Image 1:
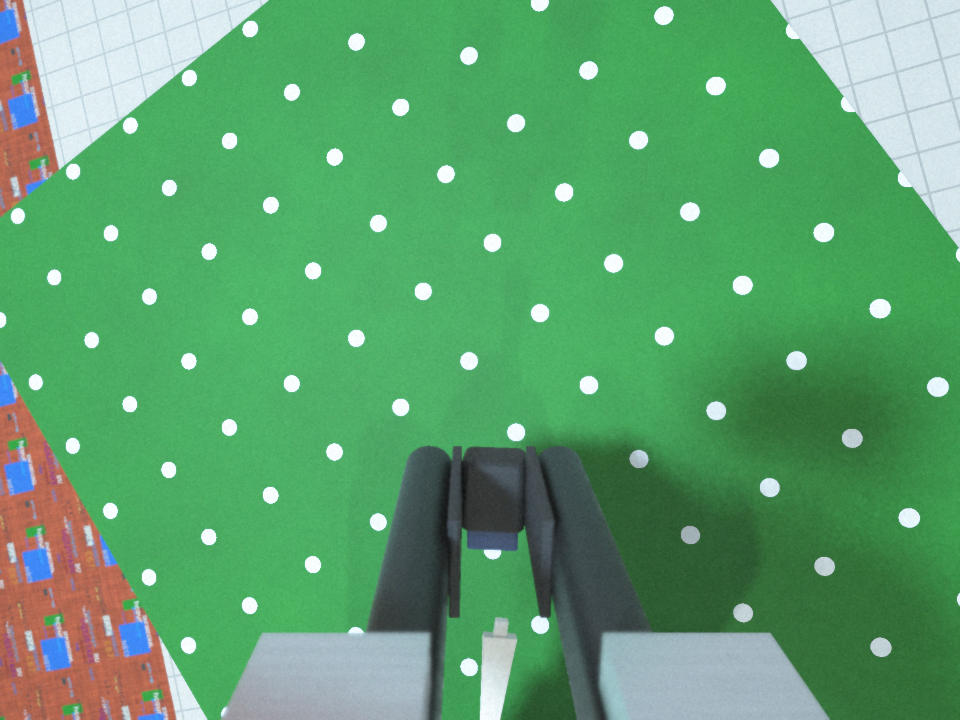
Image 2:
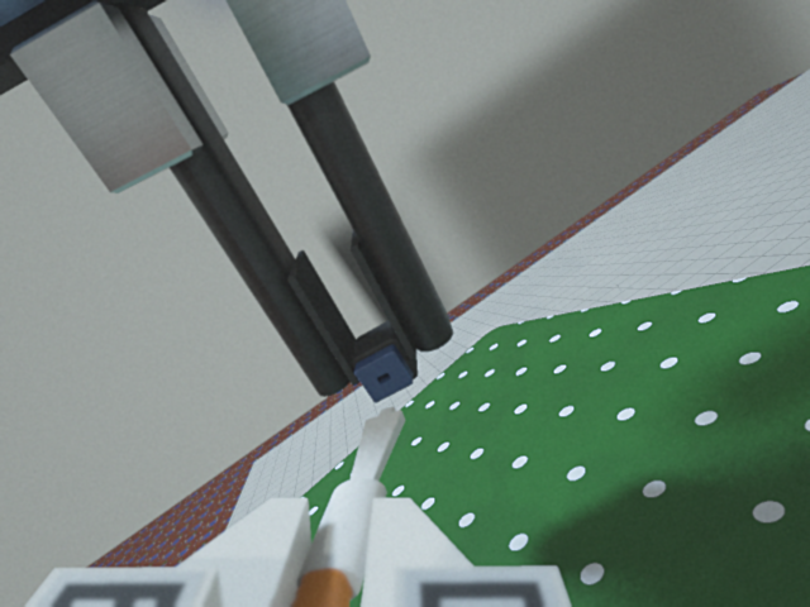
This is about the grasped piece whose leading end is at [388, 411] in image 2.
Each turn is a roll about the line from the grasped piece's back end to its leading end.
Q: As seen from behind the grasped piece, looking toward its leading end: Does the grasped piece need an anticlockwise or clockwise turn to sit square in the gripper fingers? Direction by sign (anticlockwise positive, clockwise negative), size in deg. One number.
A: -20
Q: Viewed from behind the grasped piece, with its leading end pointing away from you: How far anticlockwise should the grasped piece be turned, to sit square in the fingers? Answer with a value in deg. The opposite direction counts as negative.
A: -20
